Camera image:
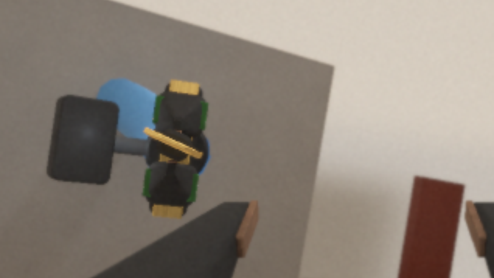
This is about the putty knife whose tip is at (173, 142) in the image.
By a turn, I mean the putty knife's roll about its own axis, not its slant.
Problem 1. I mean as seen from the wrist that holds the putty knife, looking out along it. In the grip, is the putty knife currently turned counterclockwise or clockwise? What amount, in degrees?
18° counterclockwise
